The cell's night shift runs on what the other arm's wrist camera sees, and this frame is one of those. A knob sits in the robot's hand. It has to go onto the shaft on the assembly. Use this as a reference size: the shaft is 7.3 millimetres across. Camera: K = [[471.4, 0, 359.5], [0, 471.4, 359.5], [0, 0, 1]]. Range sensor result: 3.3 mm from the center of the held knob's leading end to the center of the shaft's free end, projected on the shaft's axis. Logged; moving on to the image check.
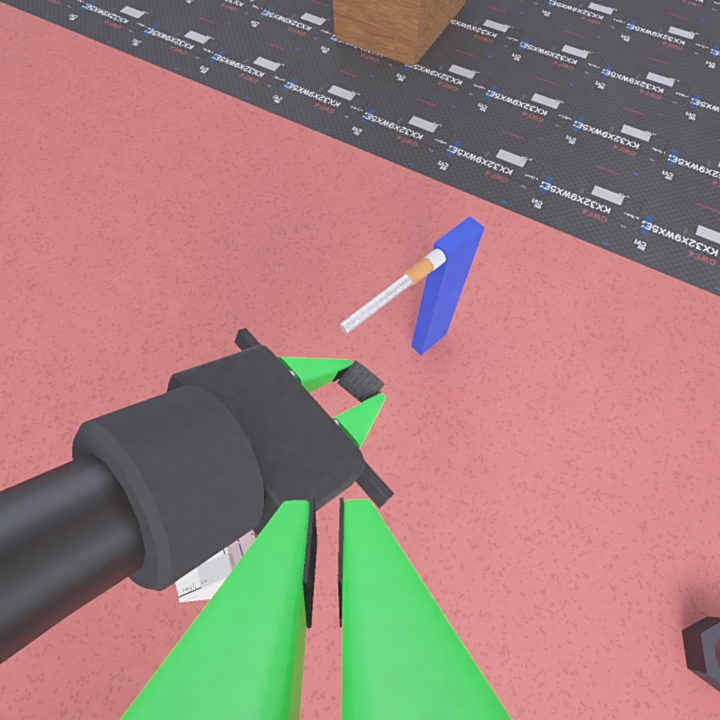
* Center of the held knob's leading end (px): [370, 372]
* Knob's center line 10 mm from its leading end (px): [359, 385]
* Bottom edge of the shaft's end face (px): [347, 334]
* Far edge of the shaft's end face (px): [342, 330]
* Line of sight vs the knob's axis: 86°
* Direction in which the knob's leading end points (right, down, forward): [0.63, -0.77, 0.08]
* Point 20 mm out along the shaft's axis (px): [316, 349]
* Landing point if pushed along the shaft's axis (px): [374, 368]
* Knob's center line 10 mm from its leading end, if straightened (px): [357, 383]
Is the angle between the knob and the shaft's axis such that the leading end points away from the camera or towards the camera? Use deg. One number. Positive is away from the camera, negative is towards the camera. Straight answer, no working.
-12
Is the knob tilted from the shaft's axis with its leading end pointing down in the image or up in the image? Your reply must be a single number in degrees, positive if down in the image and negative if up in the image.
-12
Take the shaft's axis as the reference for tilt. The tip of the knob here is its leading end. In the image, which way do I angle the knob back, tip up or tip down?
Tip down
